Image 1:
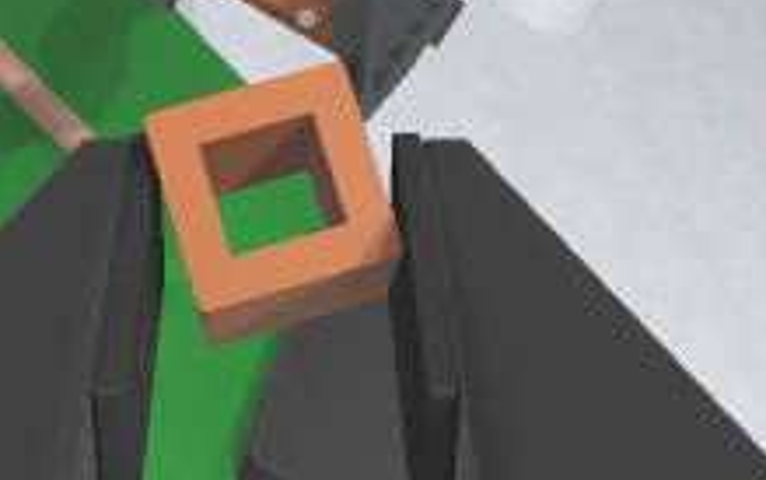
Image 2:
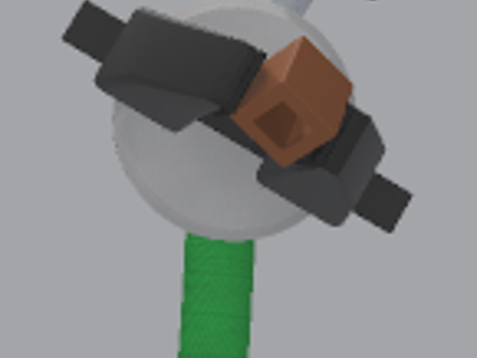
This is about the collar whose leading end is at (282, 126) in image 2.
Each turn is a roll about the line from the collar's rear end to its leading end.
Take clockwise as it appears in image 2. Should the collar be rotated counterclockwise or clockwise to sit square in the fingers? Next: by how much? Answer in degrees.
counterclockwise, 17 degrees
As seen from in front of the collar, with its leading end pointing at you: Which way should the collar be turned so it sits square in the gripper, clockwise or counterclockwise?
counterclockwise
